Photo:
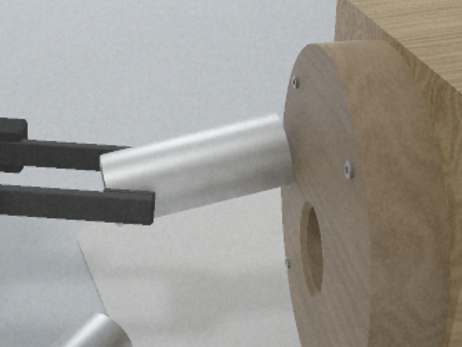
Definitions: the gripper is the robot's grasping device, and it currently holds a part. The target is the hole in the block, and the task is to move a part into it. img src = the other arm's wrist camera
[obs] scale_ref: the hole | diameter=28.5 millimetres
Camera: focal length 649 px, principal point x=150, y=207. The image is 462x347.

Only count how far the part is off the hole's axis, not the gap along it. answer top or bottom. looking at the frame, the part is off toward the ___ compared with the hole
top
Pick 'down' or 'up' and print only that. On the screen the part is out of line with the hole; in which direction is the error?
up
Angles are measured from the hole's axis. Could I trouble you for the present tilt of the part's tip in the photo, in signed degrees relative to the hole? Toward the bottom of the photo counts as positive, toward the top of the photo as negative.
-10°
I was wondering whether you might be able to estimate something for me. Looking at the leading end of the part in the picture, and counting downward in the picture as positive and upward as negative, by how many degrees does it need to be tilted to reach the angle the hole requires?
+10°
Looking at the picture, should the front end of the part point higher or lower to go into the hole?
lower
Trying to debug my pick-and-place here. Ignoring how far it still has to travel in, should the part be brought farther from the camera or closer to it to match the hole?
Closer
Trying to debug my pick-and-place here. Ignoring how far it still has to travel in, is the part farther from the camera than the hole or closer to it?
Farther
